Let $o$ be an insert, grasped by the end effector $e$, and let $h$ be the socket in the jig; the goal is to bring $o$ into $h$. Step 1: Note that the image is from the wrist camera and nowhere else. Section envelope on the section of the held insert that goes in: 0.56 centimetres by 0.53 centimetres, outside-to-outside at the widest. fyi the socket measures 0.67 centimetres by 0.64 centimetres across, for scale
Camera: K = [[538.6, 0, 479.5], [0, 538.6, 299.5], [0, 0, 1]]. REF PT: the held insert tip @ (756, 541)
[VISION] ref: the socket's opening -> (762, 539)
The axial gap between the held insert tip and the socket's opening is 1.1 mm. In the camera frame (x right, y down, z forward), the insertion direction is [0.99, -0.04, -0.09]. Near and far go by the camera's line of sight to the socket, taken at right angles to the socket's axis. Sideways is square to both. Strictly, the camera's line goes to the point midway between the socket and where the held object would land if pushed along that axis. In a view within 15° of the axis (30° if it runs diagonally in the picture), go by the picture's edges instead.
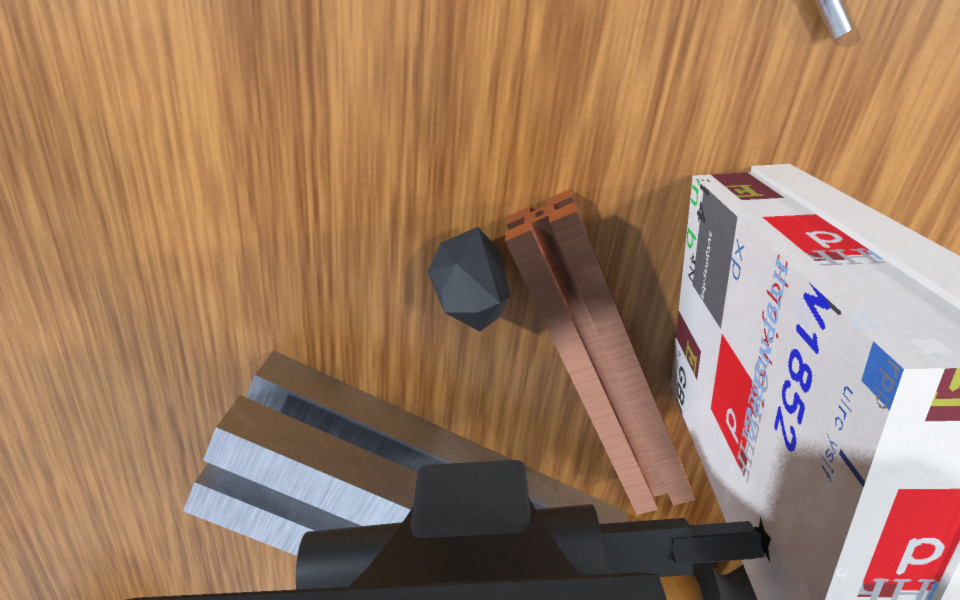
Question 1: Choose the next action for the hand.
Swing the insert's rear end 4° up in the image and 4° farther from the camera, pivoting on its leading end. Twist it 20° clockwise, as seen from its rear end. Then push it straight in.
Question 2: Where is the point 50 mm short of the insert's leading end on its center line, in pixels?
(434, 564)
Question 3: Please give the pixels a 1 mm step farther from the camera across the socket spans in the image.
2.4
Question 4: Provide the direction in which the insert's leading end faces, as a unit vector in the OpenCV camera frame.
[1.00, -0.08, -0.01]
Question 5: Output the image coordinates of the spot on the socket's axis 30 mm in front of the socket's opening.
(567, 538)
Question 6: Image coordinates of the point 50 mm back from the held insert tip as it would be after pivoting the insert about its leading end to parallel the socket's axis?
(437, 539)
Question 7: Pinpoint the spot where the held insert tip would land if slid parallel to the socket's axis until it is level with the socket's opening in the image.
(763, 541)
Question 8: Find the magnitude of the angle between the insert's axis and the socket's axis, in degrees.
5°
